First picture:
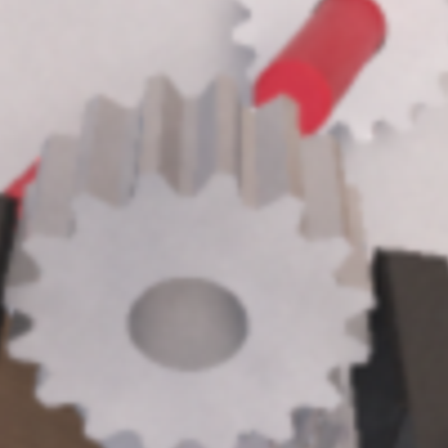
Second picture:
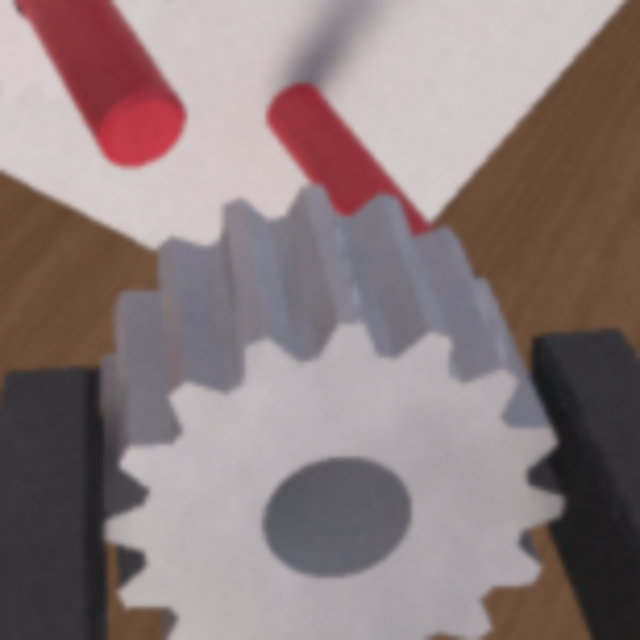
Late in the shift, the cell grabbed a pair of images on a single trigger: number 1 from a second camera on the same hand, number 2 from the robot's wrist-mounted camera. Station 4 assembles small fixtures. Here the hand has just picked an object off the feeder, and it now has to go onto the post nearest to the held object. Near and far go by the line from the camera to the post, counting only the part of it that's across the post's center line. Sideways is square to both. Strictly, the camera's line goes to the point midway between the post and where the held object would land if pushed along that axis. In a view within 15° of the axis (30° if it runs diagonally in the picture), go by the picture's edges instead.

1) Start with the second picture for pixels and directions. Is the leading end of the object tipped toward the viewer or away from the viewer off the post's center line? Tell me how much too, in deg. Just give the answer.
15 deg away
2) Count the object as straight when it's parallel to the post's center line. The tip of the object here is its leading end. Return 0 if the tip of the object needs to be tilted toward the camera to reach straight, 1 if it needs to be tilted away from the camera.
0
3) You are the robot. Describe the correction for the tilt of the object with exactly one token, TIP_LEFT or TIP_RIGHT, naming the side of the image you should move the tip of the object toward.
TIP_LEFT
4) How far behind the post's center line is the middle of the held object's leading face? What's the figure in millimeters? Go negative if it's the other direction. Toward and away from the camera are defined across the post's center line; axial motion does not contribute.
0
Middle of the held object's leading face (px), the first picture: [191, 218]
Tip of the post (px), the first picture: [290, 102]
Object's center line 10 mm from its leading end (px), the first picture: [189, 277]
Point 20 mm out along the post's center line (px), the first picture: [243, 161]
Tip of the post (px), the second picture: [146, 133]
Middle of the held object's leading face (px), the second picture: [302, 357]
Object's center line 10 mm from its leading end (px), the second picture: [321, 444]
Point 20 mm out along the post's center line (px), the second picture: [221, 256]
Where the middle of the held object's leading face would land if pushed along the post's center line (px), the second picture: [155, 124]
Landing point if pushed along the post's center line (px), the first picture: [280, 105]
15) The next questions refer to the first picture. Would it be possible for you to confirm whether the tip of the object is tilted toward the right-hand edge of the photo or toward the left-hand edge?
It is tilted toward the left-hand edge.
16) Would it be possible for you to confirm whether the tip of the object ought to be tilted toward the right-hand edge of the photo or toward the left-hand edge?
It ought to be tilted toward the right-hand edge.
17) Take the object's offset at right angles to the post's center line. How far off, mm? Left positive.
1 mm
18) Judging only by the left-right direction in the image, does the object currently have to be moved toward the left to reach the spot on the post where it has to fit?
No
